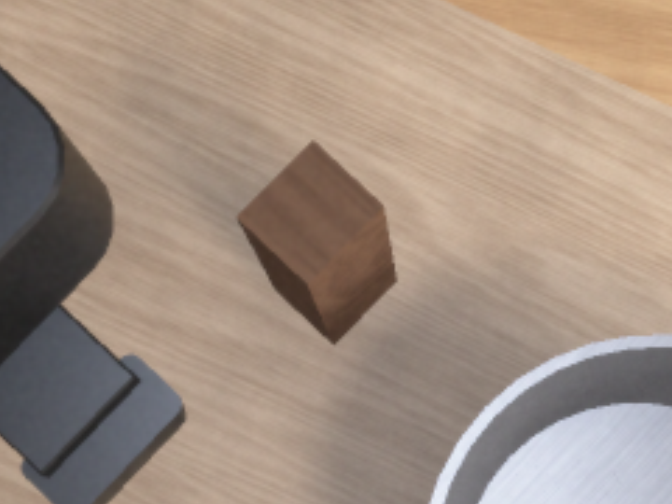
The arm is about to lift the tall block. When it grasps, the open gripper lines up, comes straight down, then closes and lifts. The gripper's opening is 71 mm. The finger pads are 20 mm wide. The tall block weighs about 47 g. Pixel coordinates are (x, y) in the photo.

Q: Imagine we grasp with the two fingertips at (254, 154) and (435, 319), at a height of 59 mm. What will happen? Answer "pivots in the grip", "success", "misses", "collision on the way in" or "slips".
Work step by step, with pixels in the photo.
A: Way in: clear.
The fingers overlap it by 45 mm from their tips.
Width at the pads: 25 mm
Once gripped, the pads press on it head-on.
Weight: about 47 g
Center of mass: (324, 251), 8 mm horizontally from the middle of where it's gripped
The pads can hold that.
Answer: success
